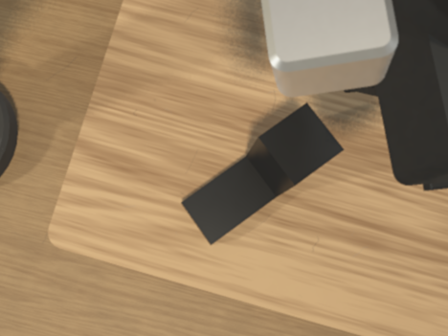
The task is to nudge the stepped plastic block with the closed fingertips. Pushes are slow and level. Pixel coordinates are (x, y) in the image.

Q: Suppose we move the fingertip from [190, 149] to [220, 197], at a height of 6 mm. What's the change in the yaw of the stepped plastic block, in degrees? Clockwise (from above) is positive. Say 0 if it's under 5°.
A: -25
